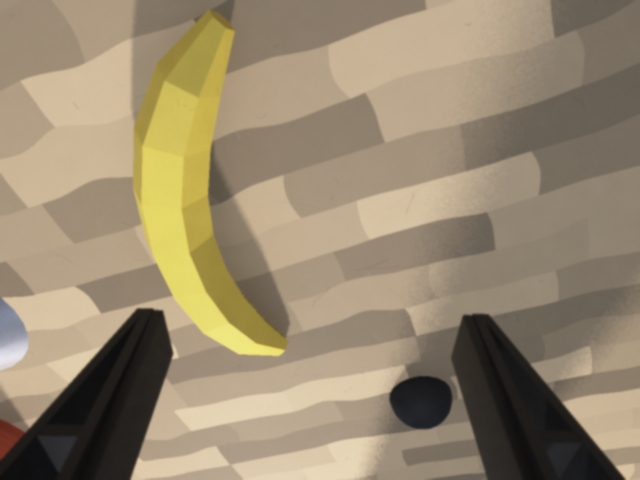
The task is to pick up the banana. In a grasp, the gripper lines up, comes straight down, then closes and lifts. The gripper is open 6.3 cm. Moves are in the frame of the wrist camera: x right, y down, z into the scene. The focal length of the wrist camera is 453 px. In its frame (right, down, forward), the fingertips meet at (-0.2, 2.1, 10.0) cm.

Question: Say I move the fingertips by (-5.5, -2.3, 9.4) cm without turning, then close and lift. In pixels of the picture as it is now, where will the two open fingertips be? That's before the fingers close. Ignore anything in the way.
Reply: (112, 234) and (260, 236)

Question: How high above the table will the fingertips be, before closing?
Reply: 1.0 cm

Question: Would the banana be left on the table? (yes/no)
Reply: no
